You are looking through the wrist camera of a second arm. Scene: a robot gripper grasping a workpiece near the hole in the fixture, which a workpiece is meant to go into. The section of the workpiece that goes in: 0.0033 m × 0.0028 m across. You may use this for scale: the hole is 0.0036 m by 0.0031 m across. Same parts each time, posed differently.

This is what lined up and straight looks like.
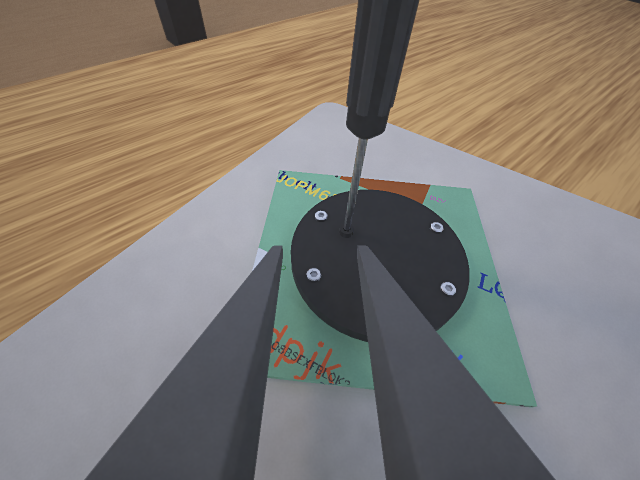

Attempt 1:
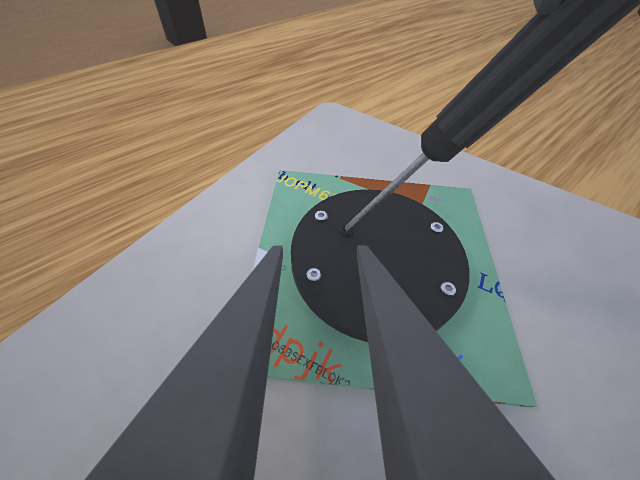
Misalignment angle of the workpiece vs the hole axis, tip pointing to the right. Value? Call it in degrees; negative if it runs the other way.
-27
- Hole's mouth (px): (346,228)

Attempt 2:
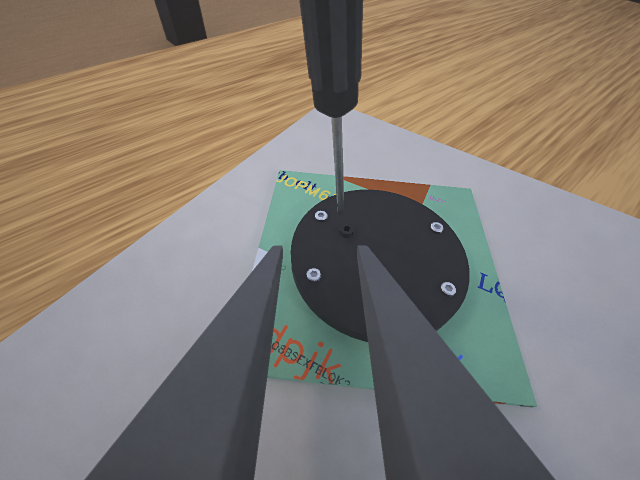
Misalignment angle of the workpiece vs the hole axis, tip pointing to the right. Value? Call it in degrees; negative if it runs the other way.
+7
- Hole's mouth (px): (346,228)

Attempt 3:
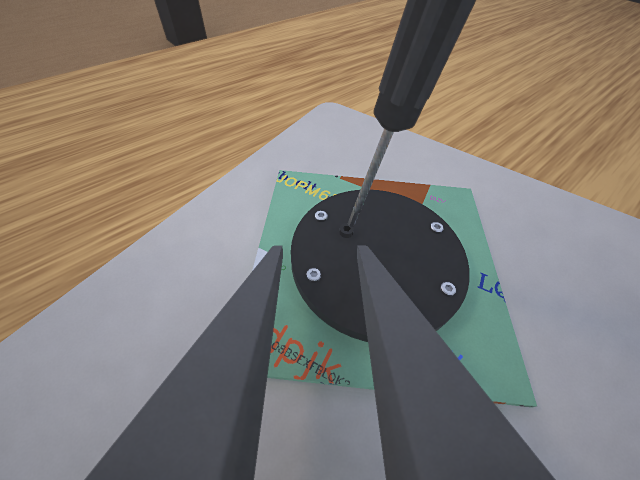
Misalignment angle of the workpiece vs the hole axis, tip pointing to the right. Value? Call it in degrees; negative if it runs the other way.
-7
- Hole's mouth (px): (346,228)

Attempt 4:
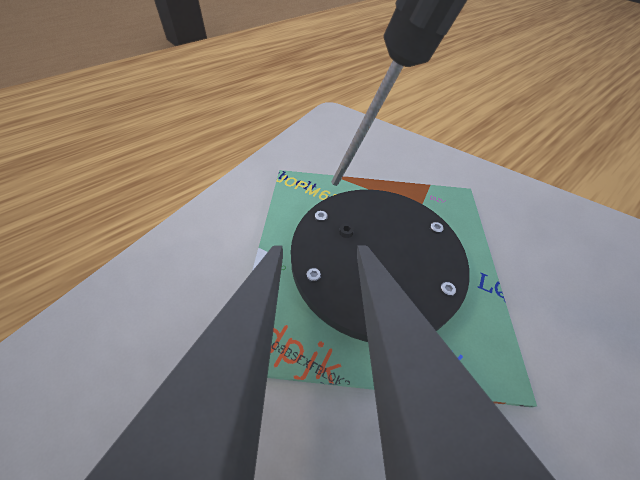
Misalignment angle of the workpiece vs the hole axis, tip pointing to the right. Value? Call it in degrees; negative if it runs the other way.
-16
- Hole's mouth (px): (346,228)
